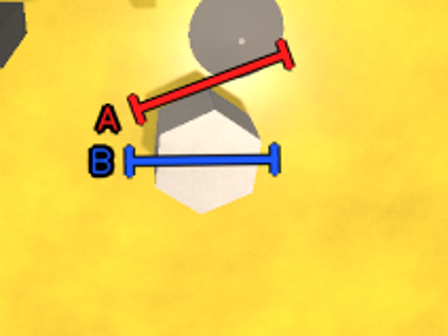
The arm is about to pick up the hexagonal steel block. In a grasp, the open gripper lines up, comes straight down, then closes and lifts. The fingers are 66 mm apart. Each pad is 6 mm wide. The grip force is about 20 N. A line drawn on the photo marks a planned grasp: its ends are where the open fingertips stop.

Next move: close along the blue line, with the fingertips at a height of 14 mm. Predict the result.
It's held firmly, and lifts cleanly.
